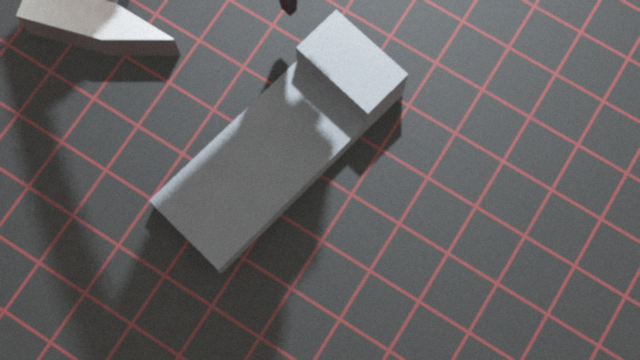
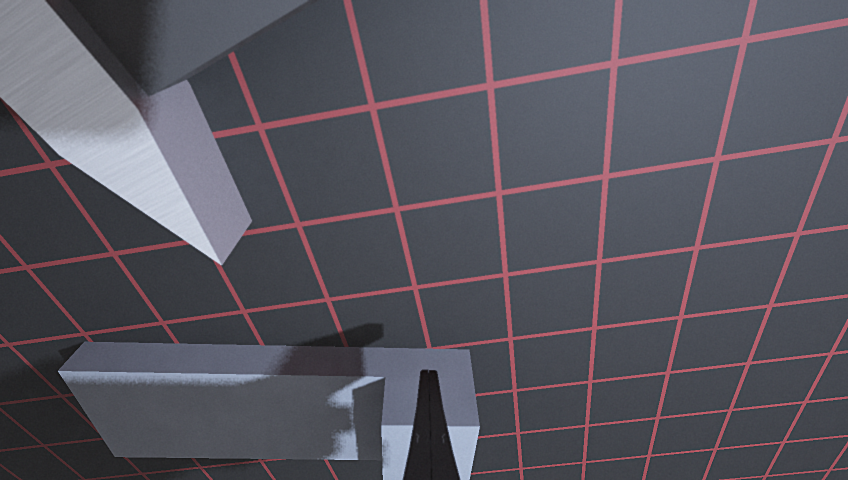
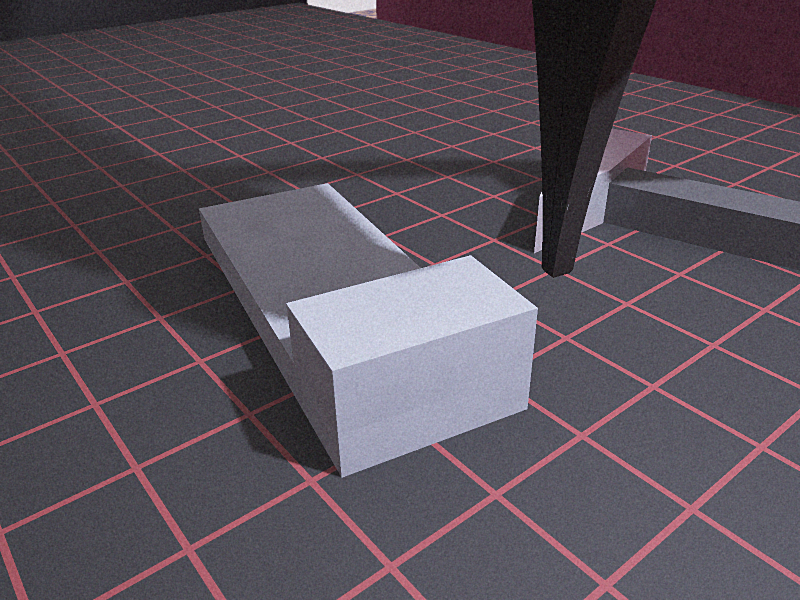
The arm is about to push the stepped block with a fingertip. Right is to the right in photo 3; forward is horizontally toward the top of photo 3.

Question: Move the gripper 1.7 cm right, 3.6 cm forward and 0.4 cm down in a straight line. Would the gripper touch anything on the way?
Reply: No.
